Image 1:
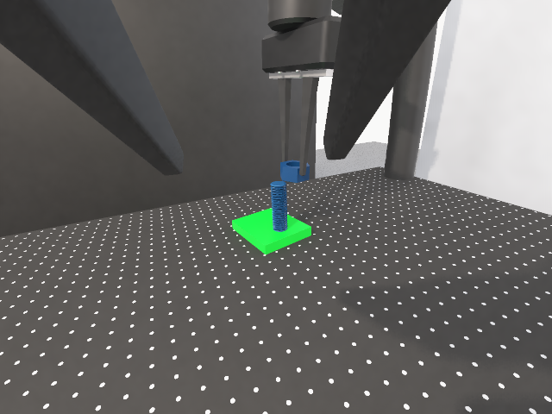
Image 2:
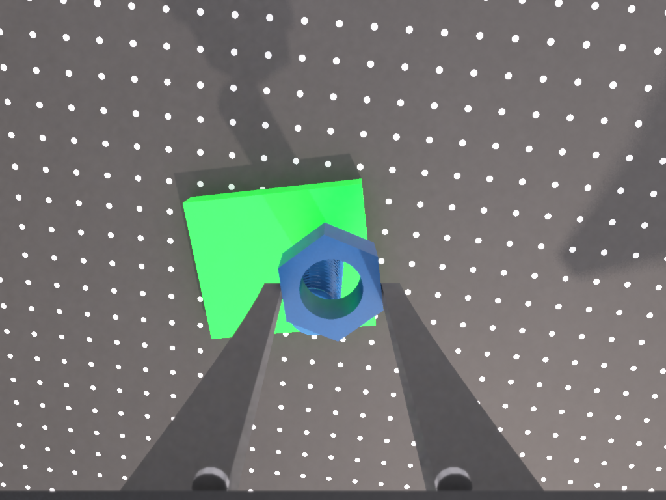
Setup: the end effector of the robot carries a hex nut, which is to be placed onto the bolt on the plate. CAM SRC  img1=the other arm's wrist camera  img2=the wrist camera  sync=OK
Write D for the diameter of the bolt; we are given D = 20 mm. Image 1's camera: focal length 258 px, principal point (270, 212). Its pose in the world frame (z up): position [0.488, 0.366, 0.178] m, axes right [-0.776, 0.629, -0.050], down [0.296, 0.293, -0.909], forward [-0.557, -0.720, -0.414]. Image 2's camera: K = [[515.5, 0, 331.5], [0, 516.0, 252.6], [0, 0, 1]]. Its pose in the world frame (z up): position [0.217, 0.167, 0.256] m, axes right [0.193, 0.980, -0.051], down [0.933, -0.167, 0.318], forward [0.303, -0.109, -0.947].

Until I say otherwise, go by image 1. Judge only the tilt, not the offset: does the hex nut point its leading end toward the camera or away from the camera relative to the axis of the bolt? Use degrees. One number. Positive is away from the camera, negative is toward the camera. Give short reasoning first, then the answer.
If it were straight, the hex nut would be seen about 73° from end-on
It's seen about 71° from end-on
Its back end leans 73 - 71 = 2° toward the camera, so its leading end points away from the camera
Answer: +2

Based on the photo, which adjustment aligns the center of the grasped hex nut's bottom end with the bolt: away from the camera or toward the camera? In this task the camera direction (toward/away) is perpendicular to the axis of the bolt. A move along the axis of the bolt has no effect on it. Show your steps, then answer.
Image 1: leading end at (294, 177), bolt at (278, 183)
Image 2: leading end at (331, 272), bolt at (313, 313)
Let g be the gap along the axis, d the offset away from image 1's camera, and s the offset to the right in image 1
s ≈ 19.3 mm
In image 1 it looks 5.5 mm out along the axis: 0.95 g + 0.31 d - 0.01 s = 5.5
In image 2 it looks 3.5 mm across the axis (right is positive): -0.94 d + 0.33 s = 3.5
Solving: g = 5.0 mm, d = 3.1 mm
Answer: toward
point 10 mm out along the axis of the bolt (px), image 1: (278, 175)
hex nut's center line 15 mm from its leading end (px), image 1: (294, 165)
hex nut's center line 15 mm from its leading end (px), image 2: (331, 287)
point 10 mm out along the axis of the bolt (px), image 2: (310, 325)
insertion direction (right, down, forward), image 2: [0.05, -0.32, 0.95]
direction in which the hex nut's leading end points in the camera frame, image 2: [0.00, -0.29, 0.96]
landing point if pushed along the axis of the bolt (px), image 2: (332, 267)
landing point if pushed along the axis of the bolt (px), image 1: (294, 181)
